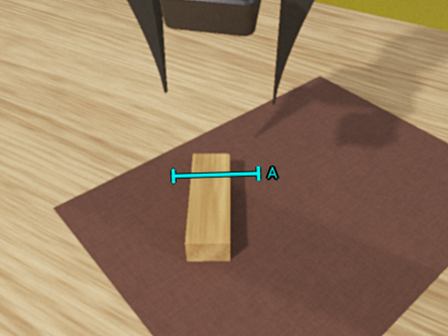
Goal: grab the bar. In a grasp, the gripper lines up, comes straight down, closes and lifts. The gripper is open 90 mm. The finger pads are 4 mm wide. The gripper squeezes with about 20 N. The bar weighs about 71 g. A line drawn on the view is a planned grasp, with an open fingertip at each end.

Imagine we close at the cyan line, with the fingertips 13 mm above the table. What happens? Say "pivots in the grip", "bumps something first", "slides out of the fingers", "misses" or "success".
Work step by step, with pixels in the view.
Open fingertips: [173, 176] and [258, 173]
Way in: clear.
The fingers overlap it by 12 mm from their tips.
Width at the pads: 39 mm
Once gripped, the pads press on it about 5° from head-on.
Weight: about 71 g
Center of mass: [210, 203], 41 mm horizontally from the middle of where it's gripped
The pads can hold that.
Answer: success
